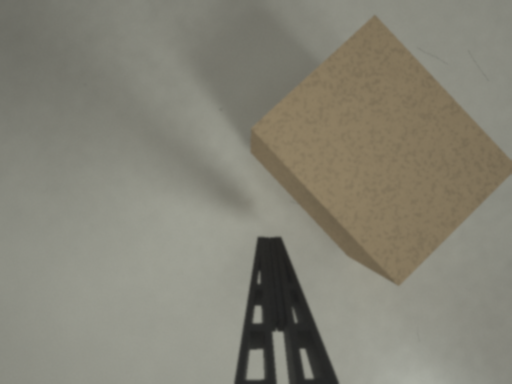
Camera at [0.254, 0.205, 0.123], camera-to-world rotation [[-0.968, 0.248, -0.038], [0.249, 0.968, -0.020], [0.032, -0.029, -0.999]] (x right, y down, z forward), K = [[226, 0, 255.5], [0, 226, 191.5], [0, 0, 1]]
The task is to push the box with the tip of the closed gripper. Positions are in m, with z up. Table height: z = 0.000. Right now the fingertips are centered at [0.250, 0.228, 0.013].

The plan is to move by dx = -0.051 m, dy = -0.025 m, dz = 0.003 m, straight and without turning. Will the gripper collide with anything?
Yes

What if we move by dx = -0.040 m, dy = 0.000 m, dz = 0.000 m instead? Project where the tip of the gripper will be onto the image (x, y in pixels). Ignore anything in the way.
[346, 221]

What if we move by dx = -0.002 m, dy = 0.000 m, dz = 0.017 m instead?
[276, 248]

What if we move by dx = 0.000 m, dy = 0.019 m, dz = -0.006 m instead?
[277, 276]
